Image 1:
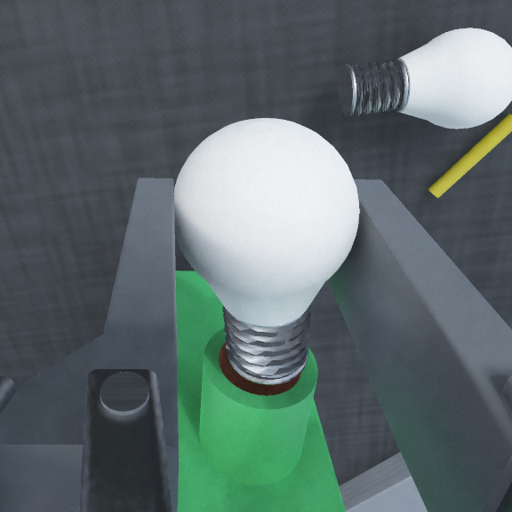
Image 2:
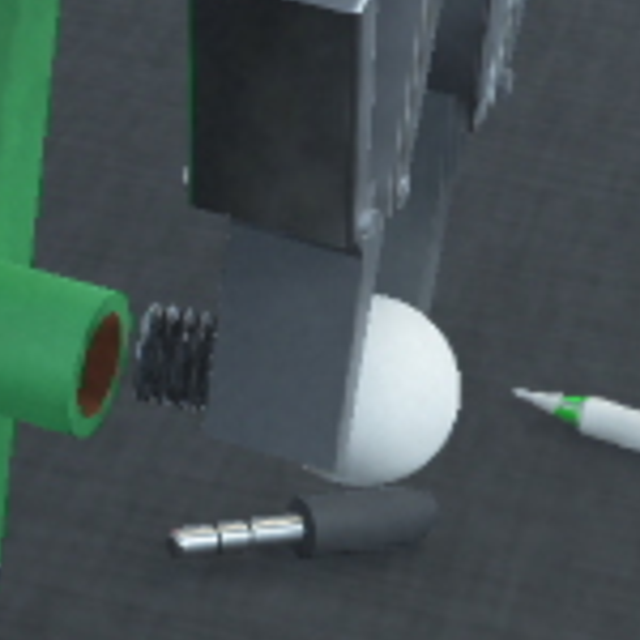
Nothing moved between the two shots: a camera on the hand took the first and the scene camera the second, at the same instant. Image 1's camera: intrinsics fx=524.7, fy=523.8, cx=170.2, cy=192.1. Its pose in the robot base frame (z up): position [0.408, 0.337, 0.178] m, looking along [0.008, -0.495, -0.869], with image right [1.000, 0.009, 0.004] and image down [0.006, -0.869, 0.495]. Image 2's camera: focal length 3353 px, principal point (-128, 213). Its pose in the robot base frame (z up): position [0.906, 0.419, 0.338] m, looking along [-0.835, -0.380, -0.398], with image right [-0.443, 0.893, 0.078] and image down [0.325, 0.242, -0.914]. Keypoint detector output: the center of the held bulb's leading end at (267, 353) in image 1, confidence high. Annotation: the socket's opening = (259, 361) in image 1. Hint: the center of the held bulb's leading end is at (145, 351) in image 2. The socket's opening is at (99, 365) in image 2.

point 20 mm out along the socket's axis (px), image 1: (268, 292)
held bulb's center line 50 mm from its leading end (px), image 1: (260, 138)
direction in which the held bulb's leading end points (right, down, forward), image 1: [0.12, 0.84, 0.53]
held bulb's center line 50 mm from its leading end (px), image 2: (445, 404)
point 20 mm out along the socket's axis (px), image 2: (211, 396)
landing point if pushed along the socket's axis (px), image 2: (102, 339)
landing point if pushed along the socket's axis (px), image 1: (263, 378)

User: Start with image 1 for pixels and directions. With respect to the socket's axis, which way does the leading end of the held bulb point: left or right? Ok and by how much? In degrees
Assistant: right, 6.5°

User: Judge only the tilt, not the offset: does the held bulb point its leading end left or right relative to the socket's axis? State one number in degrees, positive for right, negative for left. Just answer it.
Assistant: +6.5

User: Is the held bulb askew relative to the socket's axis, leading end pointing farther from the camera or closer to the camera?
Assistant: farther

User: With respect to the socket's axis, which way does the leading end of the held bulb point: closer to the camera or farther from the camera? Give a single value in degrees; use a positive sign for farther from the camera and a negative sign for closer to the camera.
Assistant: +4.3

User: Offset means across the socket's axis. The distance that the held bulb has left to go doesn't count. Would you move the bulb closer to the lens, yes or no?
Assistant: No
